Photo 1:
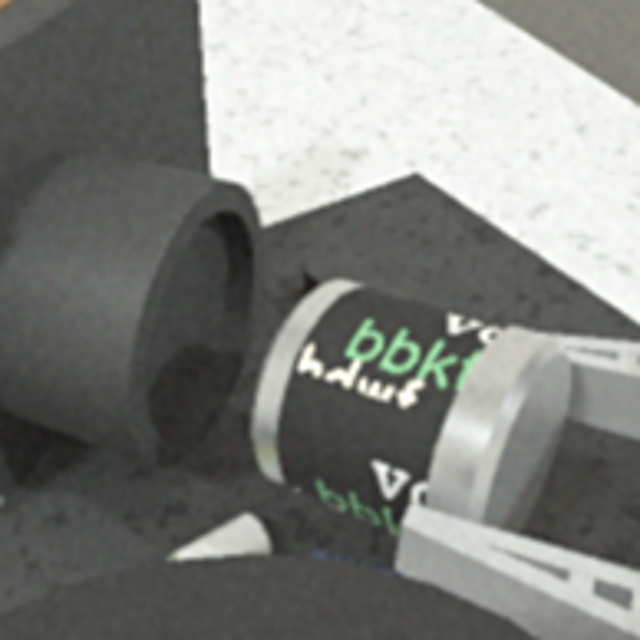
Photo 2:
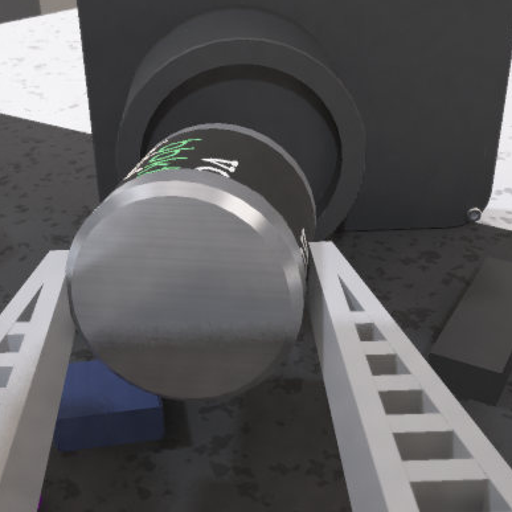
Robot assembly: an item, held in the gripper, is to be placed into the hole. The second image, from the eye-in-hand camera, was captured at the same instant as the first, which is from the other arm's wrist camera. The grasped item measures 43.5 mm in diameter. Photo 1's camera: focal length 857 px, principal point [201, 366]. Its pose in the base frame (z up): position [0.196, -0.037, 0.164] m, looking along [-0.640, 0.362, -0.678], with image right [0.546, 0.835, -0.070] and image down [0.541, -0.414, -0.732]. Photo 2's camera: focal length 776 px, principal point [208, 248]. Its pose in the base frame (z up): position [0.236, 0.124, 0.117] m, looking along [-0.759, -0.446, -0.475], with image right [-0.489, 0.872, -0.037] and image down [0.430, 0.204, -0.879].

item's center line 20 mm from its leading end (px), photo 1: [394, 411]
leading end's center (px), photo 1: [307, 380]
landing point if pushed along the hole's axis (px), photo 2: [219, 169]
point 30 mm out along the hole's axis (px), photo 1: [333, 362]
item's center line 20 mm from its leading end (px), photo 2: [205, 246]
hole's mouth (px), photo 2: [241, 164]
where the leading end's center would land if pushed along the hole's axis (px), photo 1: [194, 347]
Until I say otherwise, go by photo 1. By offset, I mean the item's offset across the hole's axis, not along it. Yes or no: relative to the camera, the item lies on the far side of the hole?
No
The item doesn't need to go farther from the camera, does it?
Yes, it does.
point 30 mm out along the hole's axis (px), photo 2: [246, 214]
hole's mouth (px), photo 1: [205, 327]
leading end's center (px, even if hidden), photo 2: [221, 214]
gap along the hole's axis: 26.6 mm
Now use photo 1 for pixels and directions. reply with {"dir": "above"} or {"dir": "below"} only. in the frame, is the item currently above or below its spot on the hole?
{"dir": "below"}
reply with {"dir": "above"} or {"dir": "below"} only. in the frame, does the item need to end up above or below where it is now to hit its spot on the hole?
{"dir": "above"}
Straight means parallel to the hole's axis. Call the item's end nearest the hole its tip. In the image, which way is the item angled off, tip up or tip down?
Tip up
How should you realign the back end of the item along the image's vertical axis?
Tilt it up
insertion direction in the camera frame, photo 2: [-0.01, -0.47, 0.88]
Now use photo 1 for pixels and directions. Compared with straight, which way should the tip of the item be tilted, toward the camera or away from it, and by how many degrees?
Toward the camera, 12°
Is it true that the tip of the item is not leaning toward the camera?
Yes
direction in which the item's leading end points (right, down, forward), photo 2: [0.18, -0.37, 0.91]
